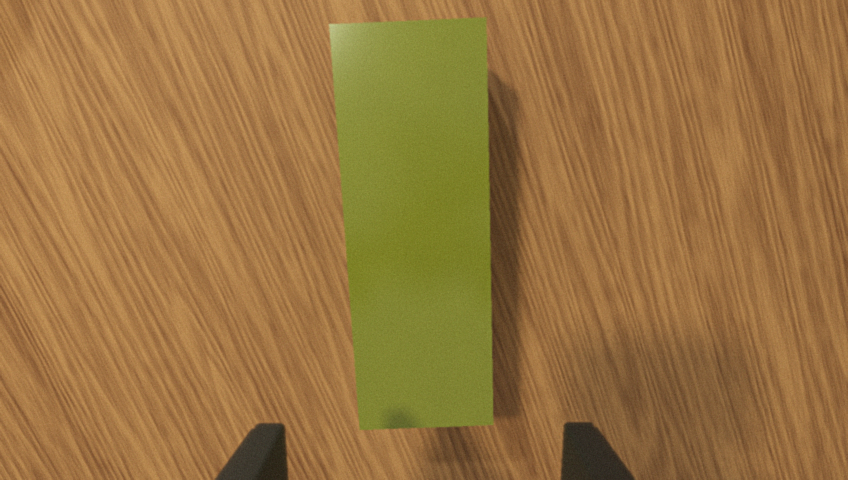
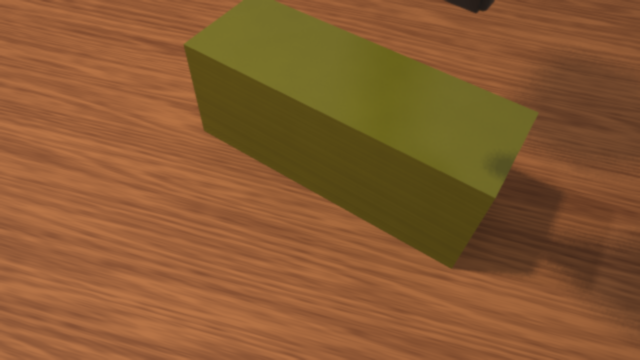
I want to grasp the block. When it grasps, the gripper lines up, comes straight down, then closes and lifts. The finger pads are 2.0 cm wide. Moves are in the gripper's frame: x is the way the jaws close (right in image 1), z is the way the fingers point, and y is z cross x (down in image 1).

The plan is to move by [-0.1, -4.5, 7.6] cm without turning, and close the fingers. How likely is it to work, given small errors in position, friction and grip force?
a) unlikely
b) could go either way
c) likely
c

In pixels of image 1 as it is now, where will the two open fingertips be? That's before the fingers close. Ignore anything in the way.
[335, 220] and [503, 219]

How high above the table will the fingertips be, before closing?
5.0 cm

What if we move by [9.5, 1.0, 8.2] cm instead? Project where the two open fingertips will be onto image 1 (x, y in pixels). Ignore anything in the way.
[587, 355] and [741, 354]

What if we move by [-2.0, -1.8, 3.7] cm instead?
[251, 331] and [459, 331]

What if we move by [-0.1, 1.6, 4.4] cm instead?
[324, 423] and [515, 423]
